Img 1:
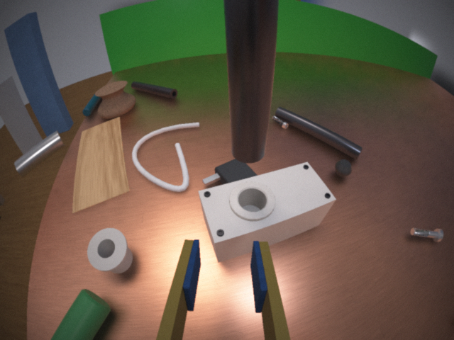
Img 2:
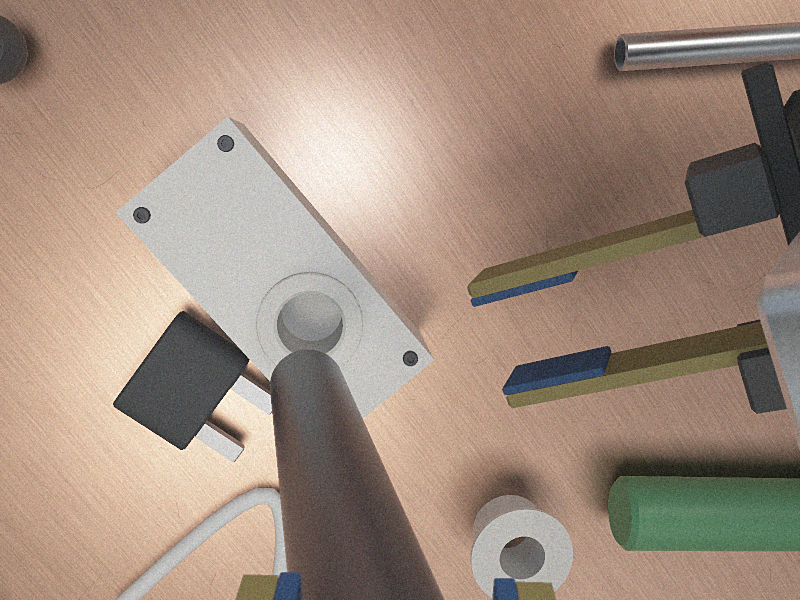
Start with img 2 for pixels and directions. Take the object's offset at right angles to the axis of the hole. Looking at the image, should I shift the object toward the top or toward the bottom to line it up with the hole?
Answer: Shift it toward the top of the image.
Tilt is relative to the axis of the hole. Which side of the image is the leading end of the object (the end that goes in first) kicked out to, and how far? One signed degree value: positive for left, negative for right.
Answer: 6°
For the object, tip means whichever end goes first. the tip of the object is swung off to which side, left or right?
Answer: left
